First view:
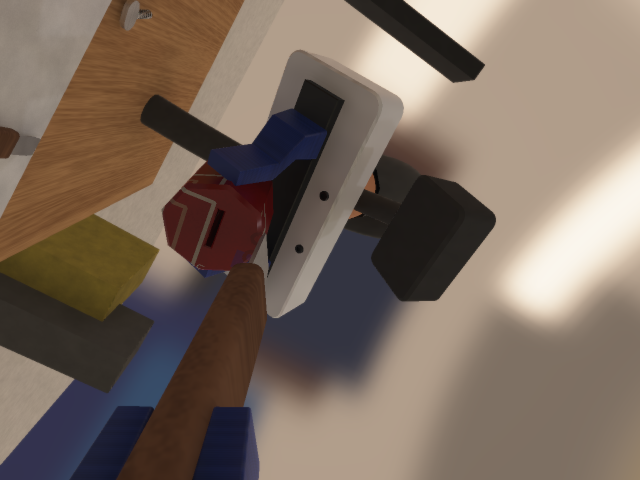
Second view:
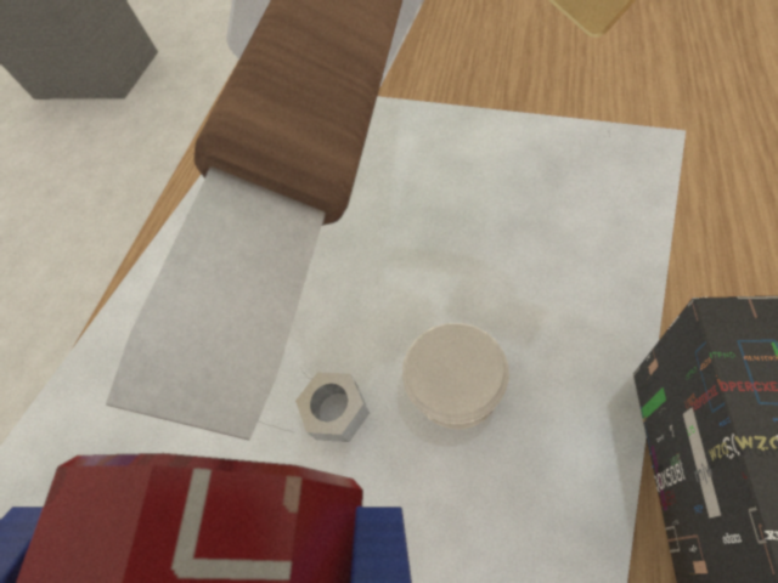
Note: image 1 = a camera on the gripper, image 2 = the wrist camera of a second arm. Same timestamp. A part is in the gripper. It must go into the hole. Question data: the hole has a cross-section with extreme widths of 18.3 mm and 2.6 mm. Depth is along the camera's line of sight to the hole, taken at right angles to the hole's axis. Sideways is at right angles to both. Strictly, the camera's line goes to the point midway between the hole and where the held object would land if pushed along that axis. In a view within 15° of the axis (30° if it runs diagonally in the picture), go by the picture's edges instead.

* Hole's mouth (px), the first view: (214, 229)
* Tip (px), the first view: (266, 250)
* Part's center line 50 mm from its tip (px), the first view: (239, 319)
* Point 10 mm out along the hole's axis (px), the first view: (207, 241)
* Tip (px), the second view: (180, 423)
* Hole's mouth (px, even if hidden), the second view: (231, 472)
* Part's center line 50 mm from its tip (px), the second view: (296, 122)
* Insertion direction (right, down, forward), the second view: [-0.04, 0.89, -0.46]
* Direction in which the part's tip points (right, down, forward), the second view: [-0.16, 0.85, -0.50]
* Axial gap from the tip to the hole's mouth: 2.8 mm
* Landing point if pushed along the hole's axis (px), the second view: (174, 449)
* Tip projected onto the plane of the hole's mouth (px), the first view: (267, 247)

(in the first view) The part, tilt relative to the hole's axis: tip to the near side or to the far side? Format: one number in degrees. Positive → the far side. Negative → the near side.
6.4

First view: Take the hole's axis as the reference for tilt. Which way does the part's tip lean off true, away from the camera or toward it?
Away

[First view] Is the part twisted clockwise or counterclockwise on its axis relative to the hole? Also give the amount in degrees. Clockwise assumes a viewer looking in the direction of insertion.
Counterclockwise, 25.7°

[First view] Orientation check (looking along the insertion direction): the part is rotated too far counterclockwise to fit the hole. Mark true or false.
True

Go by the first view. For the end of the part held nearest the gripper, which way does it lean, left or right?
left

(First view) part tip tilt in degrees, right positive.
3.3

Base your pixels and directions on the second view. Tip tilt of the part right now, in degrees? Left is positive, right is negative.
+7.2°

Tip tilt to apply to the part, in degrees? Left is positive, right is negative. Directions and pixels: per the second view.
-7.2°

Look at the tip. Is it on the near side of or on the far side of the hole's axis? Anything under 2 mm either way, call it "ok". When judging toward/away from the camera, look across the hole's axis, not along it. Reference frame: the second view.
Near side

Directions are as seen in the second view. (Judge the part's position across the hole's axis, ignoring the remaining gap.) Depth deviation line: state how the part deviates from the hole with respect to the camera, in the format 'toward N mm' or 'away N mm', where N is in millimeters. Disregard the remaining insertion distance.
toward 21.4 mm
